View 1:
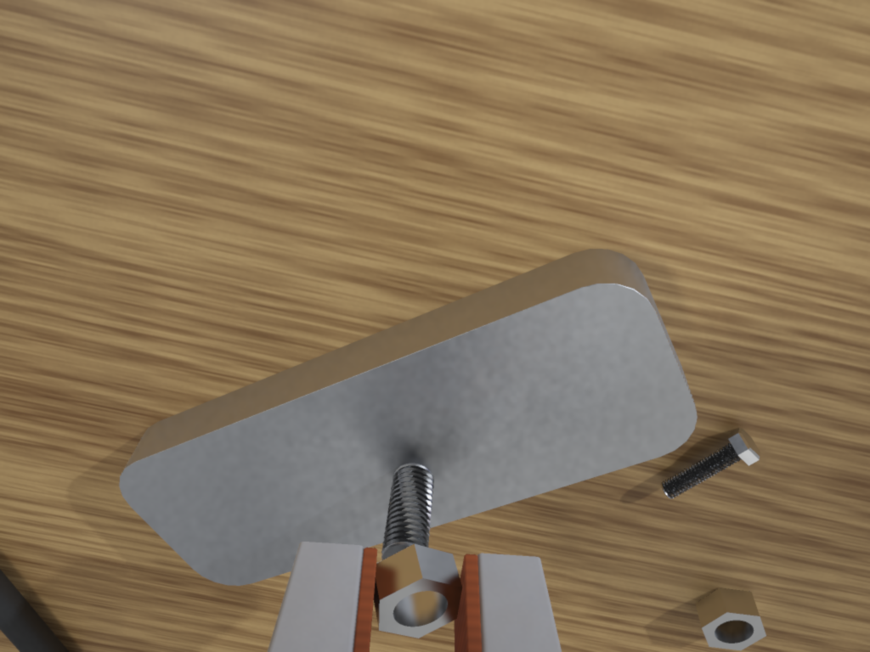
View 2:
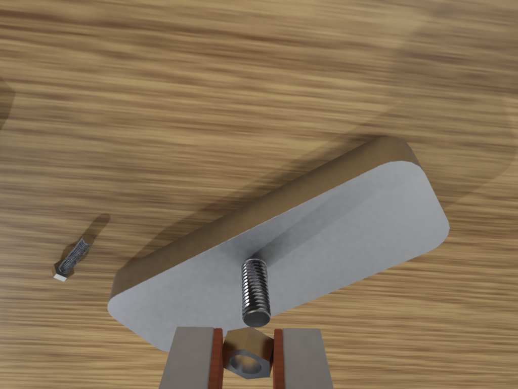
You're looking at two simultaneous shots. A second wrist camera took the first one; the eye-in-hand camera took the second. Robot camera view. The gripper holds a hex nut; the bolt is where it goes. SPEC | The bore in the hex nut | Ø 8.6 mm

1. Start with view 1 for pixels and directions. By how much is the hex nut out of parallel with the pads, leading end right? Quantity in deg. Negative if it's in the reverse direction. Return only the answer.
-13
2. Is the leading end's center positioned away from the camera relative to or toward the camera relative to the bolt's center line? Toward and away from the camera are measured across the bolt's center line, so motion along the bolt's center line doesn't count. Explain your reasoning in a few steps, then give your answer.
View 1: leading end at [412, 573], bolt at [404, 559]
View 2: leading end at [251, 342], bolt at [256, 319]
Let g be the gap along the axis, d the offset away from view 1's camera, and s the offset to the right in view 1
s ≈ 1.6 mm
In view 1 it looks 2.0 mm out along the axis: 0.77 g + 0.63 d = 2.0
In view 2 it looks 5.7 mm out along the axis: 0.82 g - 0.58 d - 0.02 s = 5.7
Solving: g = 5.0 mm, d = -2.9 mm
Final answer: toward
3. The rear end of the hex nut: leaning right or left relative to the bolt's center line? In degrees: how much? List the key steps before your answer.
Leading end at [412, 573]
10 mm back along its center line: [424, 627]
If it were straight, that would be at [406, 627]
The difference has a component of 18.2 px right
At about 6.65 px/mm, that's 18.2 / 6.65 = 2.7 mm
Its rear end leans asin(2.7 / 10) = 16° that way, so its leading end points left
Final answer: right, 16°
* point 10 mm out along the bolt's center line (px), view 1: [398, 610]
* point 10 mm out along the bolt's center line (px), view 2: [258, 352]
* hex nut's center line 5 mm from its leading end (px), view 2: [247, 358]
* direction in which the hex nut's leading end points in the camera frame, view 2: [0.23, -0.62, 0.75]
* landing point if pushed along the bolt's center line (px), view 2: [251, 326]
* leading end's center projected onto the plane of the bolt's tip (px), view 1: [414, 548]
